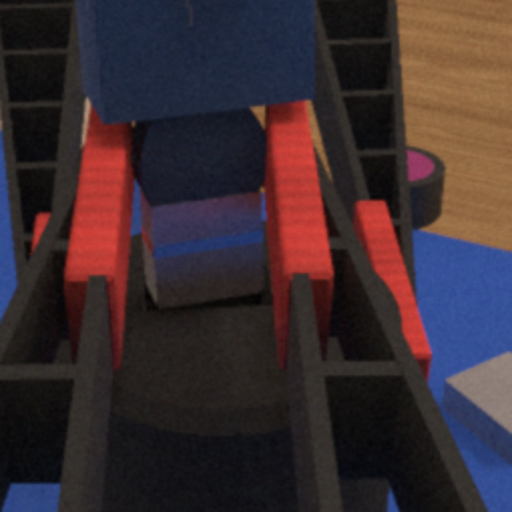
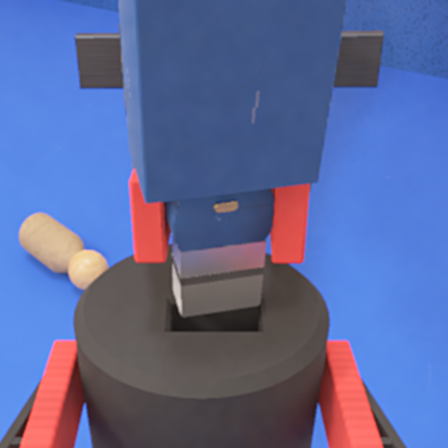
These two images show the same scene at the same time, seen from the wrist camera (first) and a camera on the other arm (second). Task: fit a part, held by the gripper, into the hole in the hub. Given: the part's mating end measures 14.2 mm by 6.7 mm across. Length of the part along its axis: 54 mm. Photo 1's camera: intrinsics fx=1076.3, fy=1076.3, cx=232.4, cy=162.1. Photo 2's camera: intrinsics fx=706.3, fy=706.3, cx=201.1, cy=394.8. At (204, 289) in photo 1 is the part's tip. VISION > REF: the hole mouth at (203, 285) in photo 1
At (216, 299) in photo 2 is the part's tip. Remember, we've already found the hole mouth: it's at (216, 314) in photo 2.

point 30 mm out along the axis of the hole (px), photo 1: (199, 79)
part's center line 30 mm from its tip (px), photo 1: (195, 67)
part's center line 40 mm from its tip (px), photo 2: (224, 75)
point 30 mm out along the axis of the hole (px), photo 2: (219, 148)
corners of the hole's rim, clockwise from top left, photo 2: (171, 300), (260, 300), (263, 329), (169, 329)
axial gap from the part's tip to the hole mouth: 1.3 mm
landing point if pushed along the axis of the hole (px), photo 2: (216, 305)
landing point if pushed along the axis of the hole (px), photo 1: (204, 297)
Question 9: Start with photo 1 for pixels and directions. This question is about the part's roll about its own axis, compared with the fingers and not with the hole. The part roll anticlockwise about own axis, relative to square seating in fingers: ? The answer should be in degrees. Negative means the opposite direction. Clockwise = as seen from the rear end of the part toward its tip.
15.2
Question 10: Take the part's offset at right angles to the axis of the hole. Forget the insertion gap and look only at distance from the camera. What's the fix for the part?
Move it away from the camera.
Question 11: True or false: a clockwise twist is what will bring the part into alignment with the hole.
True
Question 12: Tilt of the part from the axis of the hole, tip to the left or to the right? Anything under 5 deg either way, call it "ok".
ok
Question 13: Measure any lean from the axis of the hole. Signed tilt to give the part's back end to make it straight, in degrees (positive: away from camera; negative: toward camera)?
-7.2°
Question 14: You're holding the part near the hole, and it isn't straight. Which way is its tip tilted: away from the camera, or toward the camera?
toward
